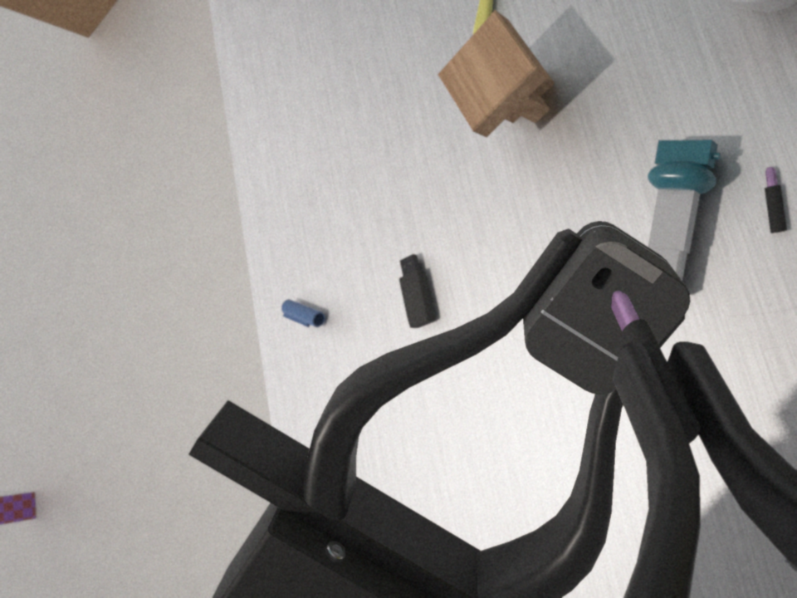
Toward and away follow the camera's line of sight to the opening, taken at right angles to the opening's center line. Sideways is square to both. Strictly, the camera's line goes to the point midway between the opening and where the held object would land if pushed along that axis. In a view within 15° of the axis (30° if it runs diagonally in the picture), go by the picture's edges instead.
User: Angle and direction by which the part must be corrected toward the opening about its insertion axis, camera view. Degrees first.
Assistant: 30° clockwise

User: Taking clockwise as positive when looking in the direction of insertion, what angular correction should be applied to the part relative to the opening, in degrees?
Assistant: 30°

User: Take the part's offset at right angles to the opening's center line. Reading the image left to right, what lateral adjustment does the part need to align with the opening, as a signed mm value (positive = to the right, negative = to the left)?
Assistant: -1.1 mm

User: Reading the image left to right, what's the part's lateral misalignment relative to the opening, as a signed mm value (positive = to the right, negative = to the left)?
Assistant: +1.1 mm

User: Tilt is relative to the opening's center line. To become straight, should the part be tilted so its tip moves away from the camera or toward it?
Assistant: It should be tilted so its tip moves away from the camera.
